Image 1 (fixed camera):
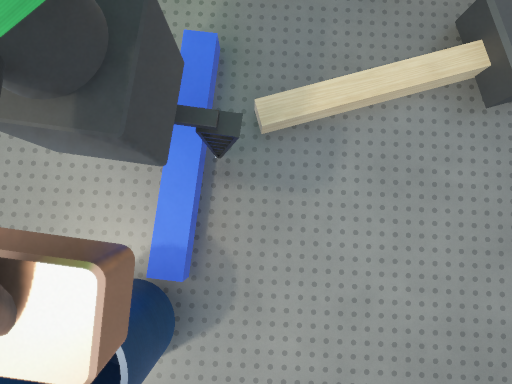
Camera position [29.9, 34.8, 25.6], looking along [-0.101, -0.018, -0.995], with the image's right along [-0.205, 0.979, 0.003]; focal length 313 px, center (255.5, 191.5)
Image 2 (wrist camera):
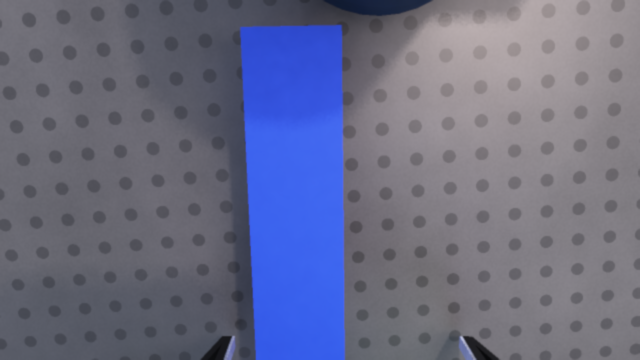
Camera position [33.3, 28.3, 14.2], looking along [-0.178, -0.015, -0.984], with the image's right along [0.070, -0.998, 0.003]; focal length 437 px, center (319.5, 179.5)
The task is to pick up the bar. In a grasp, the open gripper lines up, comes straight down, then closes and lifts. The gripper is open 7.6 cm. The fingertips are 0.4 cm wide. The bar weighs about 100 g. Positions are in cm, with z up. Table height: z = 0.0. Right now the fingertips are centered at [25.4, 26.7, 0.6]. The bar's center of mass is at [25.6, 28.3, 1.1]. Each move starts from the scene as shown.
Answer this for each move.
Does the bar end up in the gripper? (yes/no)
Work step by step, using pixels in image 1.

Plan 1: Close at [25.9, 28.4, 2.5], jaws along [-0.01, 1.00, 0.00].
Open fingertips: [134, 144] and [232, 164]
Their height above the table: 2.5 cm
Way in: clear.
Between the pads: nothing. They close 0.3 cm short of it.
Answer: no

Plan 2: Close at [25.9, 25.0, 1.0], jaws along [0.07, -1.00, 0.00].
Open fingertips: [99, 143] and [192, 156]
Their height above the table: 1.0 cm
Way in: a finger hits the bar at [191, 150].
Answer: no
